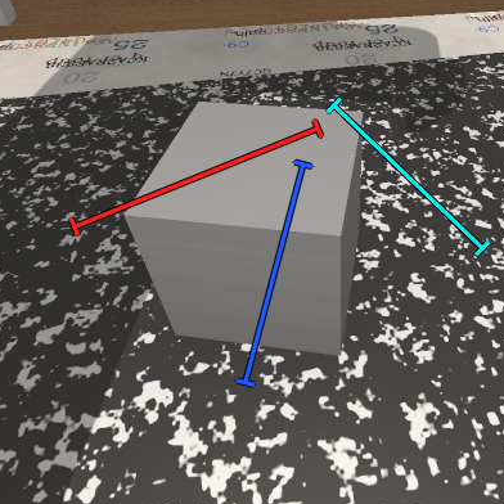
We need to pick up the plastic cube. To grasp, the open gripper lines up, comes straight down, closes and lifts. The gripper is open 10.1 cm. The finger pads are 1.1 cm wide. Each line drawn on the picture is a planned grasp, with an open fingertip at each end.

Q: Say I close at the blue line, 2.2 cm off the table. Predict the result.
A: It's held firmly, and lifts cleanly.
